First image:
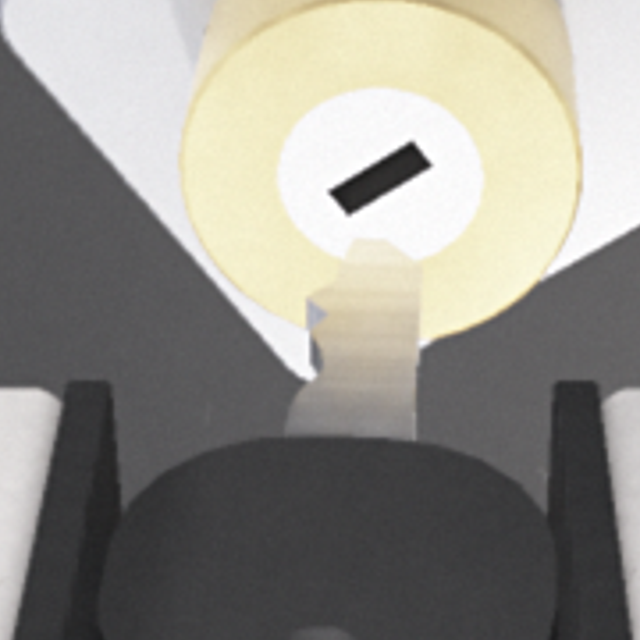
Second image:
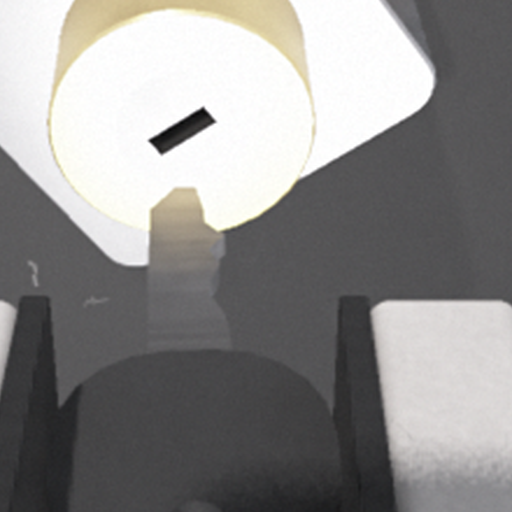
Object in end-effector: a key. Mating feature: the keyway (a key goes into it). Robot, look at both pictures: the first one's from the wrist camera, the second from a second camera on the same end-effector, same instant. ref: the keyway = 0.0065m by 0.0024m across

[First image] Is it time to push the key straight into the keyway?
No. Swing the key's tail end 2.0 deg away from the camera, pivoting on its tip. Turn it 35.1 deg counterclockwise, as seen from its tail end. Then push it straight in.
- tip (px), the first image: (369, 253)
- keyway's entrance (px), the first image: (380, 178)
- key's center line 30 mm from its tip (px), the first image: (330, 598)
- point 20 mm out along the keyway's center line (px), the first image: (366, 371)
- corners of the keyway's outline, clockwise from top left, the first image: (324, 190), (413, 137), (435, 166), (347, 218)
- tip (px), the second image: (185, 195)
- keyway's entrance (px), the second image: (182, 130)
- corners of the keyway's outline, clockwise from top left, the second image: (145, 139), (203, 104), (219, 122), (161, 156)
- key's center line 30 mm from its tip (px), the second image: (194, 472)
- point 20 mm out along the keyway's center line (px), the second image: (182, 271)
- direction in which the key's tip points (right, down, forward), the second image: [-0.05, -0.56, 0.82]
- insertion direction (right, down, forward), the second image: [-0.03, -0.53, 0.84]
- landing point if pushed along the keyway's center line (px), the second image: (185, 135)
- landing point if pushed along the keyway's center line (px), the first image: (375, 171)
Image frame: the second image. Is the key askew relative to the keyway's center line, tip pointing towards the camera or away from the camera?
towards
